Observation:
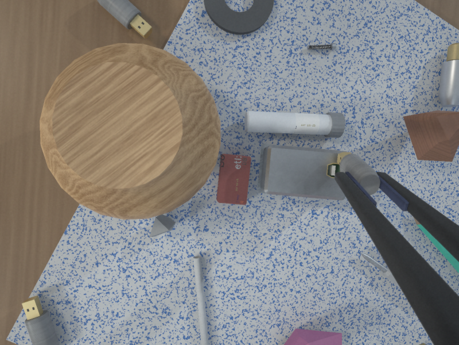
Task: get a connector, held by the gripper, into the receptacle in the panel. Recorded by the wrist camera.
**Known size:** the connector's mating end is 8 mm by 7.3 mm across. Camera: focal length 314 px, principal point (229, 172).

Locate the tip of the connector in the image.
(343, 157)

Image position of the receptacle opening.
(333, 170)

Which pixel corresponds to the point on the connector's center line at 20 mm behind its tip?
(354, 169)

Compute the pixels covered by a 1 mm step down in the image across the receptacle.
1.6

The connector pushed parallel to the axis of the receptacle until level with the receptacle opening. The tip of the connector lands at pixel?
(341, 158)

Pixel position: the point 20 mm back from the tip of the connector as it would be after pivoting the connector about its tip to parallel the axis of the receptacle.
(355, 157)

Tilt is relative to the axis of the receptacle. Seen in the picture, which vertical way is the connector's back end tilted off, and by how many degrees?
Down, 21°

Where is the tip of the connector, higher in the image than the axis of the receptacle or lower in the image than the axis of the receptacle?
higher

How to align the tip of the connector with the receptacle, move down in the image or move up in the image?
down

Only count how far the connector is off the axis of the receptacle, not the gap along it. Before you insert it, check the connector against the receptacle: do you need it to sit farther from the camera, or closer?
Closer

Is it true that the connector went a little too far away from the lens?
Yes

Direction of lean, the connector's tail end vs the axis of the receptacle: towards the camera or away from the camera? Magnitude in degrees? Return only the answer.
1° away
